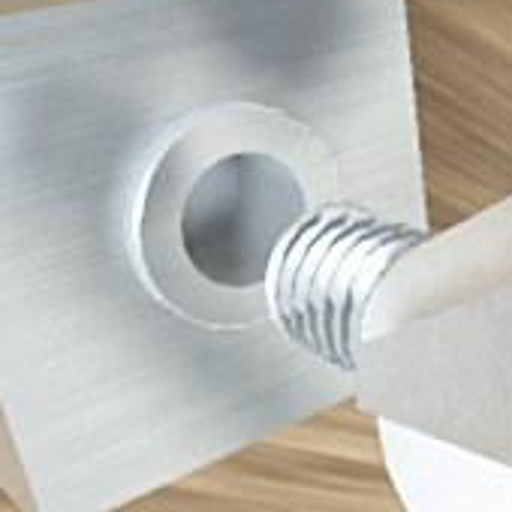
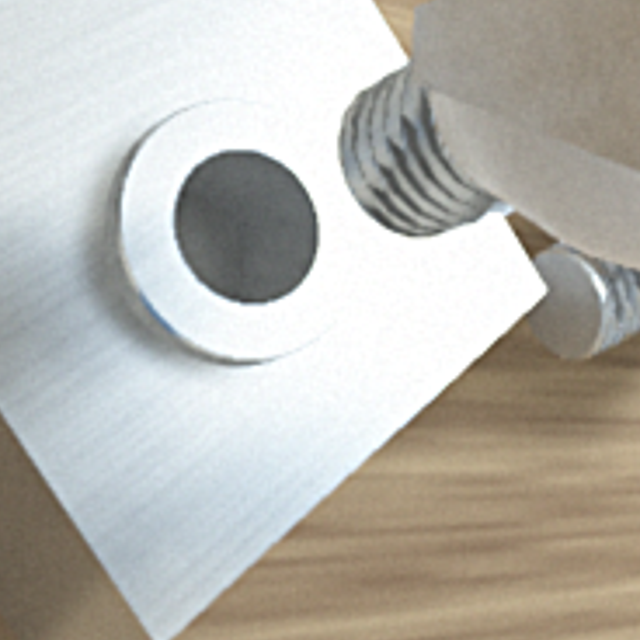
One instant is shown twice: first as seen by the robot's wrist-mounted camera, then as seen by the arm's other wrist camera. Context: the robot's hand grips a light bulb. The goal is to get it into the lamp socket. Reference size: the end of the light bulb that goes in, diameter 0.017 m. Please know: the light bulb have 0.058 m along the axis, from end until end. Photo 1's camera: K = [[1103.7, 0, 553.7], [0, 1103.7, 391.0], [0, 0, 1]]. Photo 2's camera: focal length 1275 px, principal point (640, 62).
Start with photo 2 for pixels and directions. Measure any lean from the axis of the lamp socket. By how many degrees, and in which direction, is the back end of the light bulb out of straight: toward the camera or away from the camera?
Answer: 2.9°, toward the camera
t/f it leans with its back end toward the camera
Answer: true
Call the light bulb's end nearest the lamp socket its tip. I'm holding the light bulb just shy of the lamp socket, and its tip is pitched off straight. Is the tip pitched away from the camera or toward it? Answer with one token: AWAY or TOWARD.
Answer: AWAY
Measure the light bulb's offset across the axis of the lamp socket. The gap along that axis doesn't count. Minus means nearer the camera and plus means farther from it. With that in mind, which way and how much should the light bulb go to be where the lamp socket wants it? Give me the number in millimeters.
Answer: -3.7 mm
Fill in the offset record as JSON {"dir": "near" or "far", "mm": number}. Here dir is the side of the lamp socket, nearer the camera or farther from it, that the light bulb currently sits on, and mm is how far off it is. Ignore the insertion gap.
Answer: {"dir": "far", "mm": 3.7}
